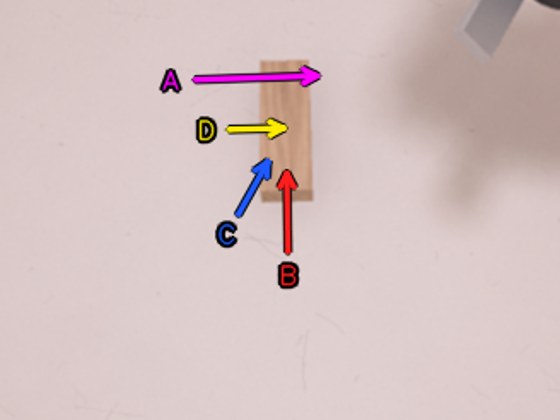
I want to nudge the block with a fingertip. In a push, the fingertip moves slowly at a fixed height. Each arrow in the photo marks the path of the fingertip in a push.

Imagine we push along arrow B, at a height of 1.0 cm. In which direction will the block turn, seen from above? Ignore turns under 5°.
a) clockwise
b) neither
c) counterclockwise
b
